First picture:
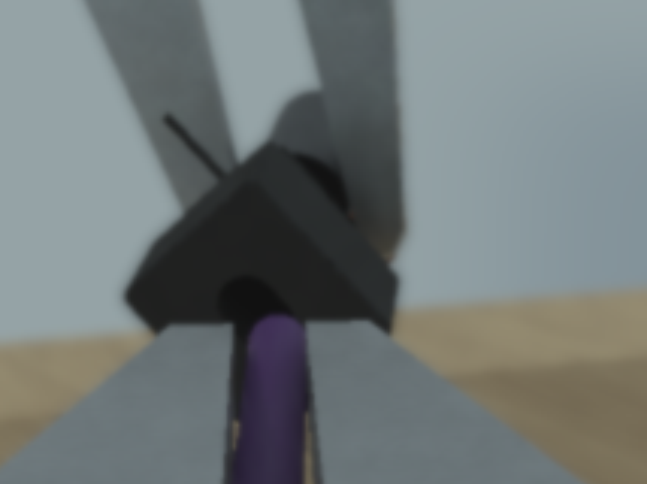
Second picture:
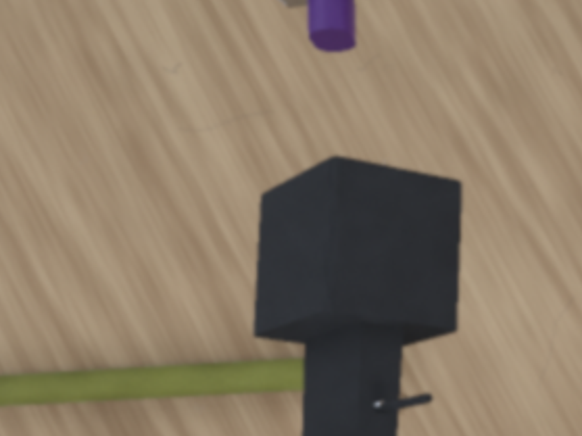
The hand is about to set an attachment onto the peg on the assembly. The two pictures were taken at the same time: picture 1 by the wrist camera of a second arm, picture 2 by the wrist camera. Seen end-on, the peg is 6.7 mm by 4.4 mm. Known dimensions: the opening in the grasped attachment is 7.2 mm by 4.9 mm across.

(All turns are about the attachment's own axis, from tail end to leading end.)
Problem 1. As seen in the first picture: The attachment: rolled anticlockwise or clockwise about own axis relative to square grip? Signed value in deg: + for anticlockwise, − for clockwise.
28
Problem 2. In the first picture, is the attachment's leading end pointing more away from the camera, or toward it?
toward
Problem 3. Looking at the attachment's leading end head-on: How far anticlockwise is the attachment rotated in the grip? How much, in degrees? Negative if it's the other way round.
28
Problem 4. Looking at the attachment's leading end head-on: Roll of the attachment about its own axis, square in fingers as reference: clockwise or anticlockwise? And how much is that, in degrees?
anticlockwise, 28°
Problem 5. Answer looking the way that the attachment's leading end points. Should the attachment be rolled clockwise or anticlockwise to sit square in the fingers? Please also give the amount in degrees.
anticlockwise, 28°
